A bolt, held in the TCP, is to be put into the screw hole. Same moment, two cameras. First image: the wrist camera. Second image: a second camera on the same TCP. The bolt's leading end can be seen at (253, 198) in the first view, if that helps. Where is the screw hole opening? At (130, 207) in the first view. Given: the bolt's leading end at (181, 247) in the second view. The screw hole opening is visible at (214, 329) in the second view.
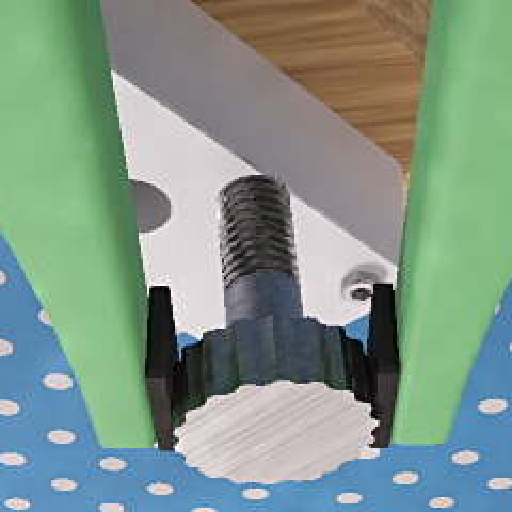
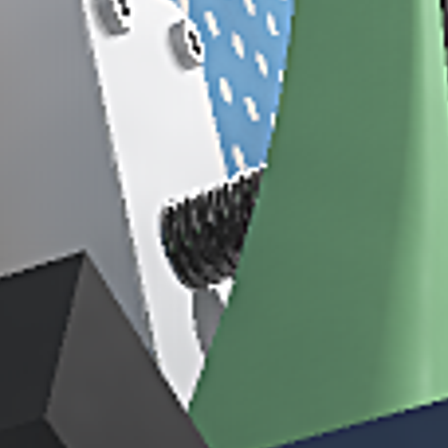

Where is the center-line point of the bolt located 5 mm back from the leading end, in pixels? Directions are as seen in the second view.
(235, 226)

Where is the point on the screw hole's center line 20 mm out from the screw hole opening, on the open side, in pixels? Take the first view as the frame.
(120, 358)

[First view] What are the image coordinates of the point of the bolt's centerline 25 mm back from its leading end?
(272, 399)

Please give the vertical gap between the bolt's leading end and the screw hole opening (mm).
3.7 mm

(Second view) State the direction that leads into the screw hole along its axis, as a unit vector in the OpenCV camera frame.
[-0.93, 0.32, 0.18]

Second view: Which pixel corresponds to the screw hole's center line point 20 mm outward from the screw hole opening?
(425, 266)

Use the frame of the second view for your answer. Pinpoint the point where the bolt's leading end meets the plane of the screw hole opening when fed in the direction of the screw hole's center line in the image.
(139, 260)

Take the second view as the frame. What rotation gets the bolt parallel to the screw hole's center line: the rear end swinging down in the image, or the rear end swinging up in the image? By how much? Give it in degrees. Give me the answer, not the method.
Down, 3.2 degrees

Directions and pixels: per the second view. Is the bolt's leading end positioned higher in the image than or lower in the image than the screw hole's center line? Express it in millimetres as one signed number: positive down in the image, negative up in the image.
-7.3

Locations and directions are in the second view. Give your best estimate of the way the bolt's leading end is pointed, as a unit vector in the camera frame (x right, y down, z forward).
[-0.90, 0.38, 0.21]

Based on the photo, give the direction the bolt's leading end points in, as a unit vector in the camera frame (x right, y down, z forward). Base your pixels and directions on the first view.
[-0.07, -0.86, 0.51]

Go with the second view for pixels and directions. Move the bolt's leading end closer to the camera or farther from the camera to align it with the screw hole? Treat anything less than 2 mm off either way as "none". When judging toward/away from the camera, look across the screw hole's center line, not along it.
Farther

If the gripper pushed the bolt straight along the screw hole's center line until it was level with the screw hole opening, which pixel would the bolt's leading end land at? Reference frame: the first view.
(253, 171)

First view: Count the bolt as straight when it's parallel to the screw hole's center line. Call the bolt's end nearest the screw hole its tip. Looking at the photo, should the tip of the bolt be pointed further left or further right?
It should be pointed further right.

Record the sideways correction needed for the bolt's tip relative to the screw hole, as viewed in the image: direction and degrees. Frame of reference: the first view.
Right, 4.1°
